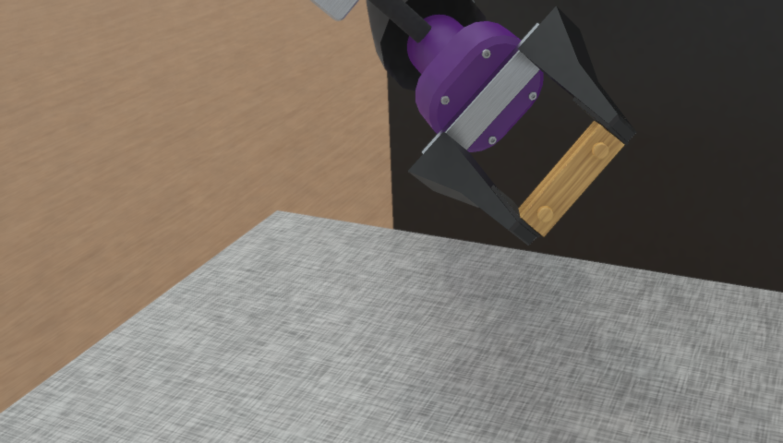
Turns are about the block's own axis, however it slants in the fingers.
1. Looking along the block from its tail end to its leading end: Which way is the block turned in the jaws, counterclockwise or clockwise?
Clockwise
